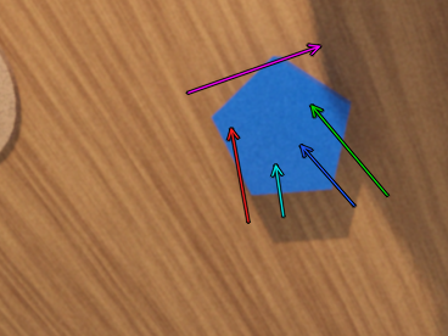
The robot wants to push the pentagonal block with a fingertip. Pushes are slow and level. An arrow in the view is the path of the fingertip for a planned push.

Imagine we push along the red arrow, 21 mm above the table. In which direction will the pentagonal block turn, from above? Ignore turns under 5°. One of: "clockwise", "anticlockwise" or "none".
clockwise
